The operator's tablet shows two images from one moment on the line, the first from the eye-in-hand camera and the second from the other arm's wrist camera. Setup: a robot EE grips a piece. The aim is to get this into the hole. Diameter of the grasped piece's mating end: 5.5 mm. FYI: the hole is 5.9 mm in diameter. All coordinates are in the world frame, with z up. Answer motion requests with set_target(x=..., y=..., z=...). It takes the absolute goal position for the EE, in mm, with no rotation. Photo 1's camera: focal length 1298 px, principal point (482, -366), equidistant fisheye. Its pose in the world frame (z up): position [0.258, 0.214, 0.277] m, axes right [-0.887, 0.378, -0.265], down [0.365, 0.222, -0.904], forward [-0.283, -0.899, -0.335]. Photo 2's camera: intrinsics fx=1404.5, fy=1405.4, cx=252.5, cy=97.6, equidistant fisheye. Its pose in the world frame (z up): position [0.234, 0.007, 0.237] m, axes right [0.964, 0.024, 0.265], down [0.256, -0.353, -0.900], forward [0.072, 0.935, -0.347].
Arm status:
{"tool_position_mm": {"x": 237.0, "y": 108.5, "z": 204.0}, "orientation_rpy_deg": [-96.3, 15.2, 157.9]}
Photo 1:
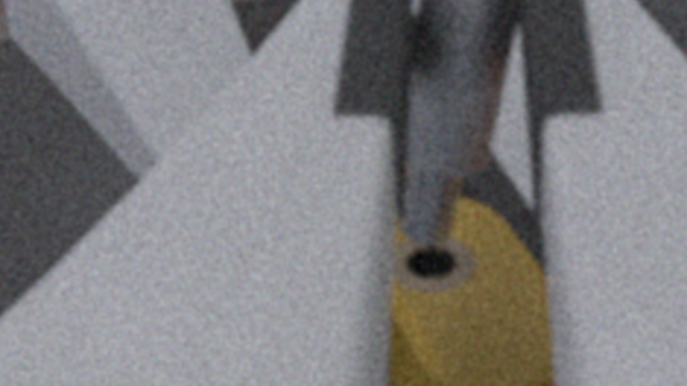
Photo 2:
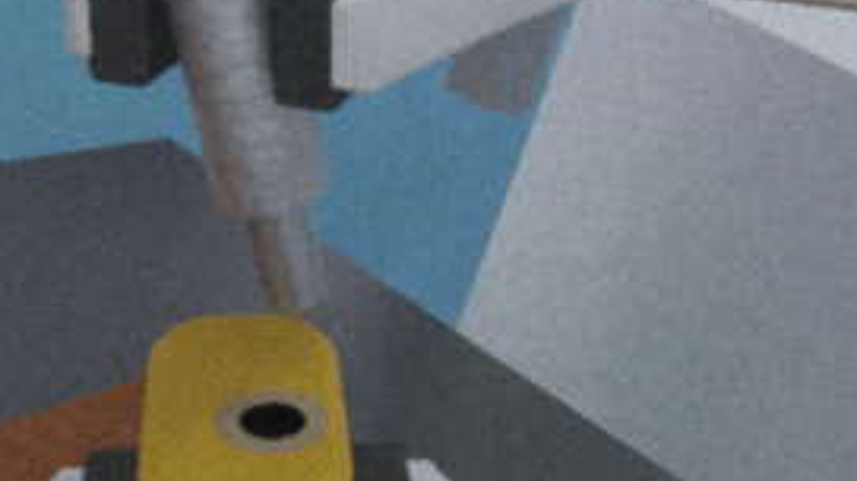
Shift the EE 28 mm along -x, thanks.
set_target(x=209.0, y=108.5, z=204.0)
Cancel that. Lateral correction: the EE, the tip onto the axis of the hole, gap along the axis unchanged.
set_target(x=234.8, y=103.7, z=203.3)
